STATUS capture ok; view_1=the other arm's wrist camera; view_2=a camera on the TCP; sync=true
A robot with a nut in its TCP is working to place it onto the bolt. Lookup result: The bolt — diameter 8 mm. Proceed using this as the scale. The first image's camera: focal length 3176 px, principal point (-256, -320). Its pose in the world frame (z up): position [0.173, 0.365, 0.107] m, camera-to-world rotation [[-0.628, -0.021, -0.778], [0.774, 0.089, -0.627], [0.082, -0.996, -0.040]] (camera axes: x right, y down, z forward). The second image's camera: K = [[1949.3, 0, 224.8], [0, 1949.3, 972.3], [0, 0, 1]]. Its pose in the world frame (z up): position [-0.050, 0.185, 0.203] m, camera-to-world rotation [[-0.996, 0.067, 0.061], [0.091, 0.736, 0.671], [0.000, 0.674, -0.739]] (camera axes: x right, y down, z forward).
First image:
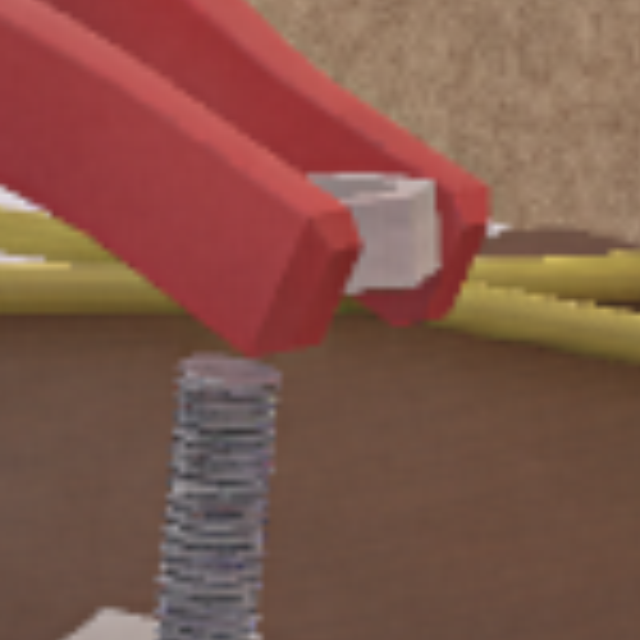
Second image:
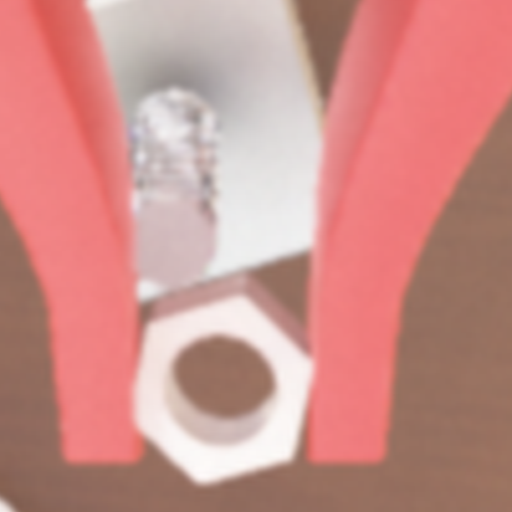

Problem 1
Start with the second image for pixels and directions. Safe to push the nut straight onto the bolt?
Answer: Not yet. Swing the nut's rear end 4° right and 8° away from the camera, pivoting on its leading end. Move the nut 4.8 mm left and 6.3 mm towards the camera. Then push it straight on.
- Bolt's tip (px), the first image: (228, 368)
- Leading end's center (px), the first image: (344, 277)
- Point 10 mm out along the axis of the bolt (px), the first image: (240, 238)
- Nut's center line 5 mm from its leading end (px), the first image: (340, 211)
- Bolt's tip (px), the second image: (168, 243)
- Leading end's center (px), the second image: (226, 364)
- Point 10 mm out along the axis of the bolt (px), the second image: (166, 296)
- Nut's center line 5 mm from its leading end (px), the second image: (222, 384)
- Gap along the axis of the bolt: 7.9 mm
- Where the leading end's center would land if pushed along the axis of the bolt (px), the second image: (226, 321)
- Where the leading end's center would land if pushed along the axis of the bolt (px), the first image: (334, 380)
